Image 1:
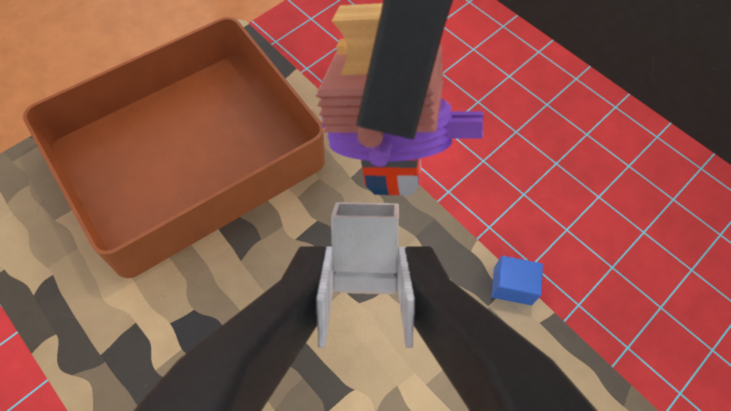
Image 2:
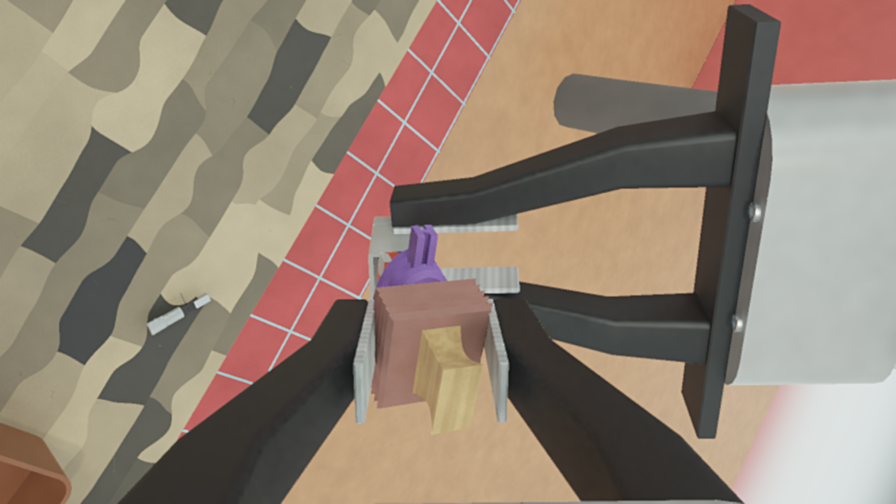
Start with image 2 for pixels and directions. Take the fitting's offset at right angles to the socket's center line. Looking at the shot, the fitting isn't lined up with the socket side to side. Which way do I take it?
Right
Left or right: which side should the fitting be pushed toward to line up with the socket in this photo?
right
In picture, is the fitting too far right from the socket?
No
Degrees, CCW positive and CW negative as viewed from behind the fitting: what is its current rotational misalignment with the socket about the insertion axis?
-7.1°
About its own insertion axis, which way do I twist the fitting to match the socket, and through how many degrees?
Counterclockwise, through 7.1 degrees.
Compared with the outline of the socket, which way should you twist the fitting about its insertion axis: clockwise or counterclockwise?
Twist it counterclockwise.
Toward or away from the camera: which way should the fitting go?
Away from the camera
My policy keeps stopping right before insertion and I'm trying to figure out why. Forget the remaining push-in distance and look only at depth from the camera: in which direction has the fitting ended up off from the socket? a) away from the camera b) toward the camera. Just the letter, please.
b
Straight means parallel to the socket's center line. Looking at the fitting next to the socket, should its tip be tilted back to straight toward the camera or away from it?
Its tip should be tilted back away from the camera.
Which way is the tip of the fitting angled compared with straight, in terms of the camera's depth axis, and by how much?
Toward the camera, 3.0°
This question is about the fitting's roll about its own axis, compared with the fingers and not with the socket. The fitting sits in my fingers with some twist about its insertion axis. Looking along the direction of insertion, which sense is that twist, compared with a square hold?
Clockwise
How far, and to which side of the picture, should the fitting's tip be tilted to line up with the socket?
20.0° to the right
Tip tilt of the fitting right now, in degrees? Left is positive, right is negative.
+20.0°
